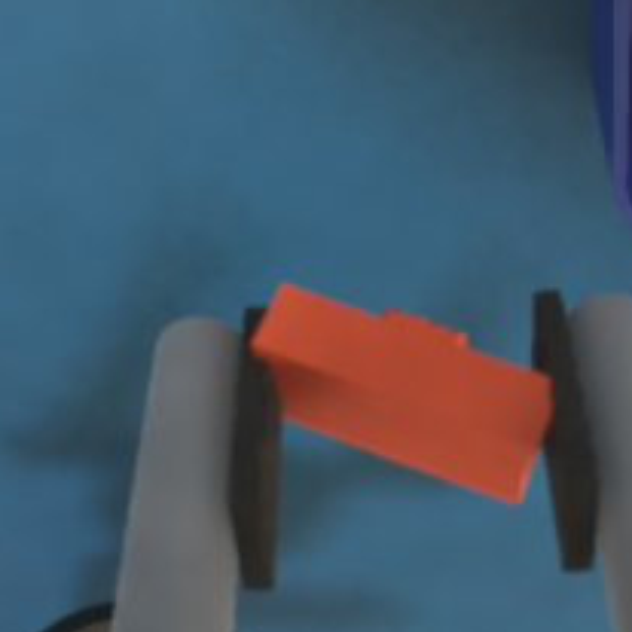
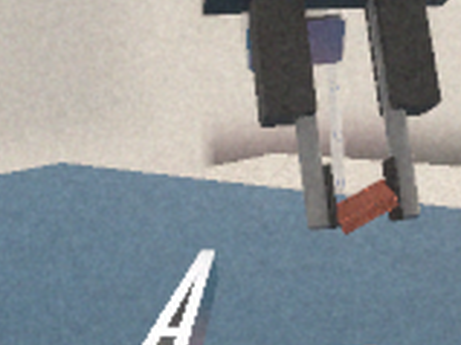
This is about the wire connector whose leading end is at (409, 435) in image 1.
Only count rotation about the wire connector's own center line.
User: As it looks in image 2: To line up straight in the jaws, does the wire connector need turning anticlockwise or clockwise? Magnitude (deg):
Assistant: 25° clockwise

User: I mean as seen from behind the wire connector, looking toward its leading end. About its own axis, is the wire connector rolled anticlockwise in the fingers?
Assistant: No
